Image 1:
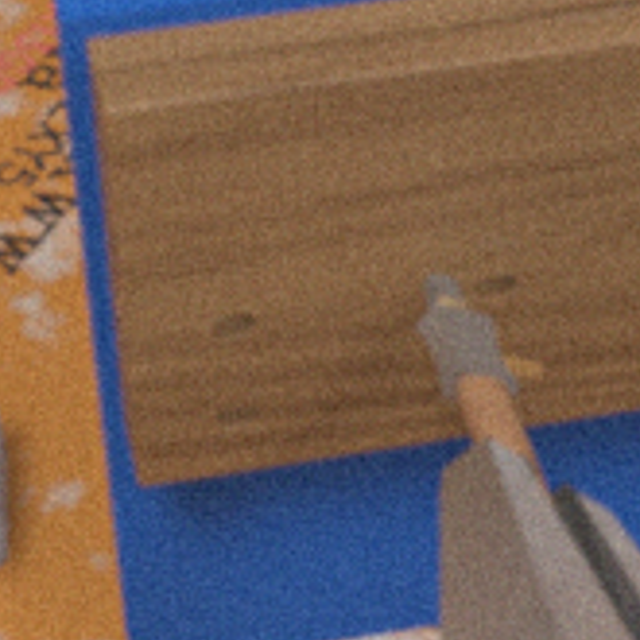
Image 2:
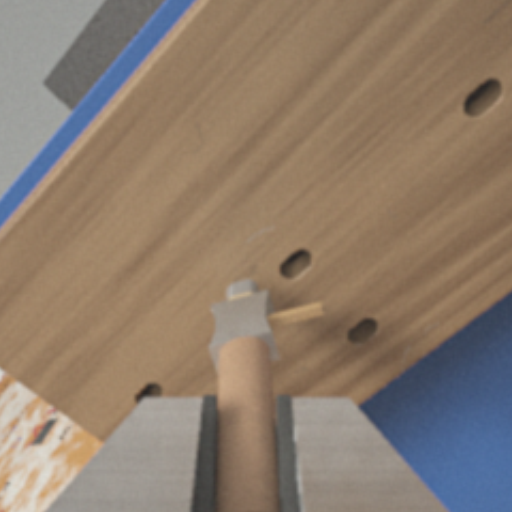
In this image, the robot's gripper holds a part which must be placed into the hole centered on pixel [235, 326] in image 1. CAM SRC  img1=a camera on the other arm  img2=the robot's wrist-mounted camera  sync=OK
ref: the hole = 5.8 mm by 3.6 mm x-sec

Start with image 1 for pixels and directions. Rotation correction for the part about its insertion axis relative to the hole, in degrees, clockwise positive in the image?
-29
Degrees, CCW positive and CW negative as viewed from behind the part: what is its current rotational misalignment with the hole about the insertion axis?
-29°
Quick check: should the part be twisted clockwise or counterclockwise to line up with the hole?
counterclockwise
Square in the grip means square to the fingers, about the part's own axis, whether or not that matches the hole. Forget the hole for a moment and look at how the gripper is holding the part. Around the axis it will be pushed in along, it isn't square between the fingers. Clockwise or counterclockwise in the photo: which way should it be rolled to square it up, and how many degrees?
clockwise, 16 degrees
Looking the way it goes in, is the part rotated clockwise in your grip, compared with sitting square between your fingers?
No
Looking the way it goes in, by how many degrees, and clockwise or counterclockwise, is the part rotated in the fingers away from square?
It's rotated 16° counterclockwise away from square.
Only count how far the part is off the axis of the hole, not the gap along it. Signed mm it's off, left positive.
-27.1 mm
